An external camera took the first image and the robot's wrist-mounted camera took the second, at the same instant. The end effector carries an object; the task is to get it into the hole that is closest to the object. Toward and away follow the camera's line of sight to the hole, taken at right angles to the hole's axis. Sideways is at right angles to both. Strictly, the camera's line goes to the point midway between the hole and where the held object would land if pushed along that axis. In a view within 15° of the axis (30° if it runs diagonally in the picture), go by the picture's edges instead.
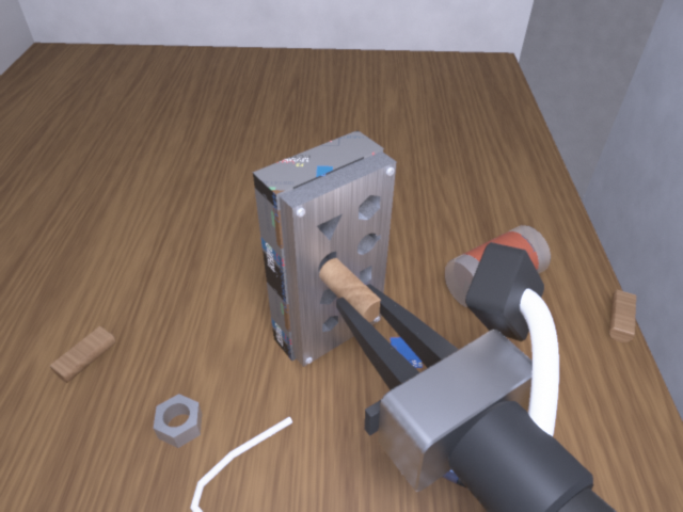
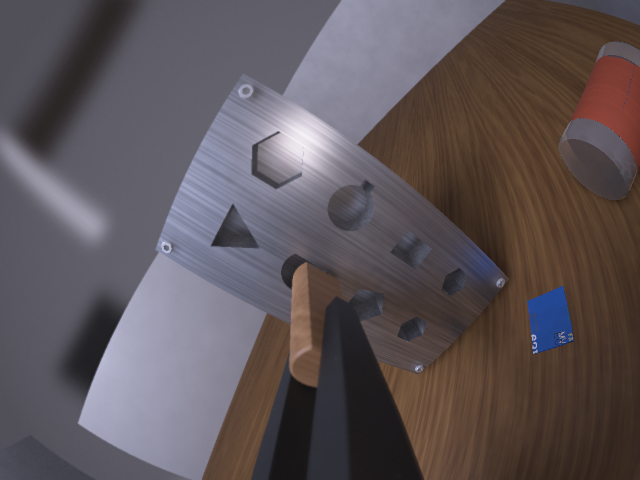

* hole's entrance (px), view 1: (330, 263)
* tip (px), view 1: (329, 269)
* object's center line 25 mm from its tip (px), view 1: (350, 289)
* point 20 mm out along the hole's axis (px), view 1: (346, 279)
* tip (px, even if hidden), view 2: (315, 280)
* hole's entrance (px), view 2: (304, 273)
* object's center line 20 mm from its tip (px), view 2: (318, 306)
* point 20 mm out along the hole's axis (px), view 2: (305, 299)
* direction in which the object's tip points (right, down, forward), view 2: [-0.07, -0.37, 0.93]
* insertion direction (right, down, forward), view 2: [-0.07, -0.37, 0.93]
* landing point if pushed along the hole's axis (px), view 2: (315, 279)
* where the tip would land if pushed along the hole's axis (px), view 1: (329, 269)
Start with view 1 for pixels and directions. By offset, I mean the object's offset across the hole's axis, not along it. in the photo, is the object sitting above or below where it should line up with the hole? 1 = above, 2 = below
2
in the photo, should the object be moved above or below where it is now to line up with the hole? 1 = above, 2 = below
1
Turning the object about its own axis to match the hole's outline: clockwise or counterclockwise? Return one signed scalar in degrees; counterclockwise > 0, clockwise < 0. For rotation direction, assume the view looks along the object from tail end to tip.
0
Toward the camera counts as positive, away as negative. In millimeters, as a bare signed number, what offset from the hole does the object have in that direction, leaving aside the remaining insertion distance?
-5.0
